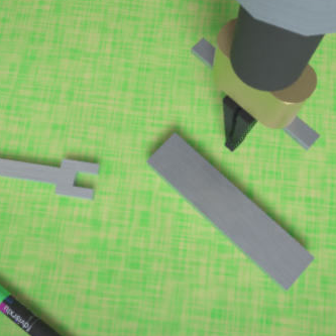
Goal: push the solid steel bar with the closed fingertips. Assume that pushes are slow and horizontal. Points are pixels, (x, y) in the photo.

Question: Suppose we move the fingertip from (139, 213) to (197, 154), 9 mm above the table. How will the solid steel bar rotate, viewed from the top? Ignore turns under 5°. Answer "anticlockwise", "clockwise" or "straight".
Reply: clockwise
